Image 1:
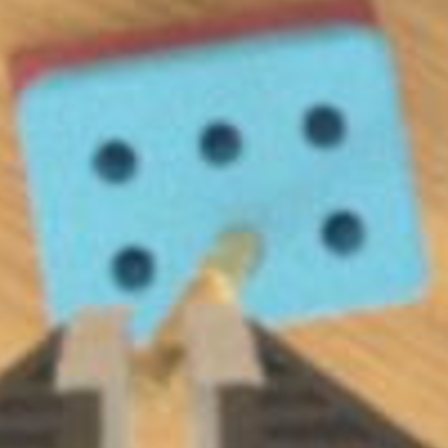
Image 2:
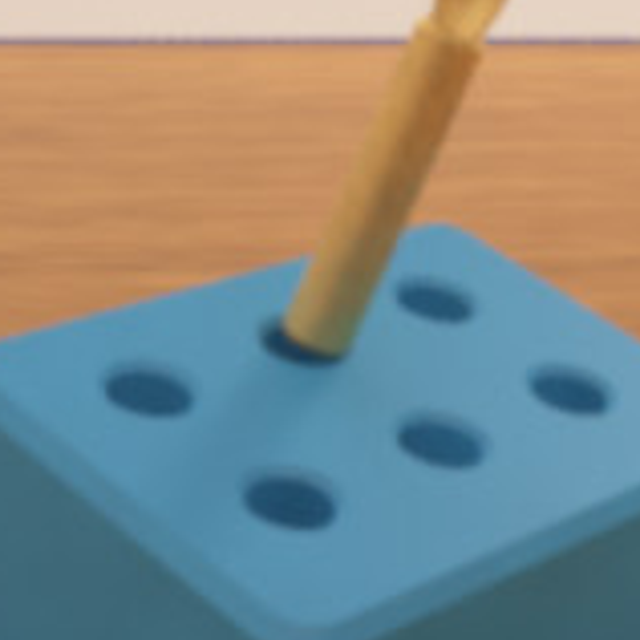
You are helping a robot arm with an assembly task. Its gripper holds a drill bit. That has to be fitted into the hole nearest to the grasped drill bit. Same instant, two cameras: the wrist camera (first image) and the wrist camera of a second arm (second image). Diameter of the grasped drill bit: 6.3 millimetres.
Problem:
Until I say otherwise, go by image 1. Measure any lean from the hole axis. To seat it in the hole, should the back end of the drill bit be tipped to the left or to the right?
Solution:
right
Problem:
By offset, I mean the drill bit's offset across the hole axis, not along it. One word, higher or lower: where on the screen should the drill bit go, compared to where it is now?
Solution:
lower
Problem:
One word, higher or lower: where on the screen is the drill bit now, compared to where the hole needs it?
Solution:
higher
